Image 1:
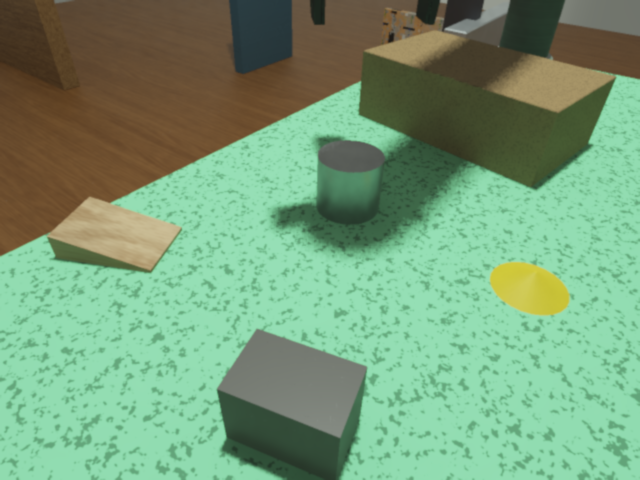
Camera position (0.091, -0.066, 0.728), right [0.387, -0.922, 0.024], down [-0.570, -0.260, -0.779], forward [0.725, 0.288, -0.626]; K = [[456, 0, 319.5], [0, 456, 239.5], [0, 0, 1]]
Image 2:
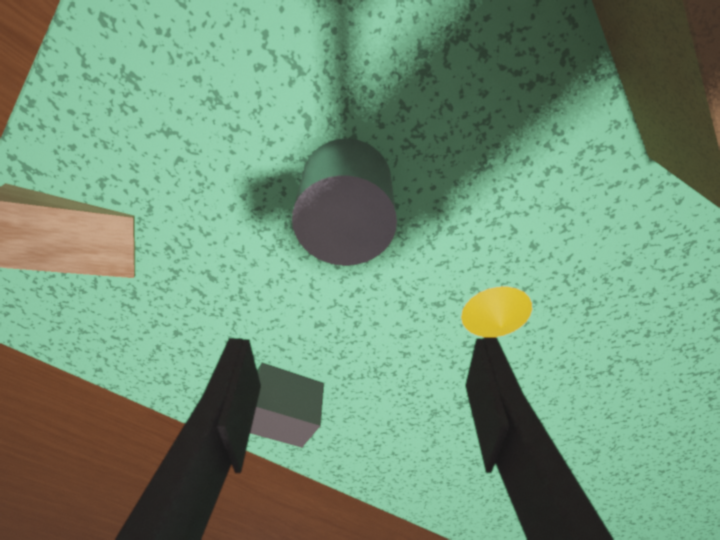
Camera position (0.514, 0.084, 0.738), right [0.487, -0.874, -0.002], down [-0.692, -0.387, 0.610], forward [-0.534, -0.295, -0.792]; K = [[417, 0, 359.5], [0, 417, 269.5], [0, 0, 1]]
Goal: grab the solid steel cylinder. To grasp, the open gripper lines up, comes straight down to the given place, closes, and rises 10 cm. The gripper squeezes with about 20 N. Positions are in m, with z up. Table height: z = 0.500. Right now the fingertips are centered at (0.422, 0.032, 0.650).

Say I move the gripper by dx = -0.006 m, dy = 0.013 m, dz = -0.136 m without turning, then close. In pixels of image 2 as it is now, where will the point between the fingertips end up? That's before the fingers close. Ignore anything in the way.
(338, 176)

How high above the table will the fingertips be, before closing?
0.014 m

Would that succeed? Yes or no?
Yes

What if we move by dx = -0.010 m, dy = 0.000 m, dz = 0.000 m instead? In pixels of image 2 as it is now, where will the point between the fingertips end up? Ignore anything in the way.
(348, 379)

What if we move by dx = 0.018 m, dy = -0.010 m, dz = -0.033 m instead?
(409, 272)

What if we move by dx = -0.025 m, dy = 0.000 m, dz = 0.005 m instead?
(326, 415)

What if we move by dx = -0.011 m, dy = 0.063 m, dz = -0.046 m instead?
(204, 231)

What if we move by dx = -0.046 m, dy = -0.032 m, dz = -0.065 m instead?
(373, 334)

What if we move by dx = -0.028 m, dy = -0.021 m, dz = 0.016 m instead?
(374, 466)

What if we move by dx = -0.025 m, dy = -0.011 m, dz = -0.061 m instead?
(357, 300)
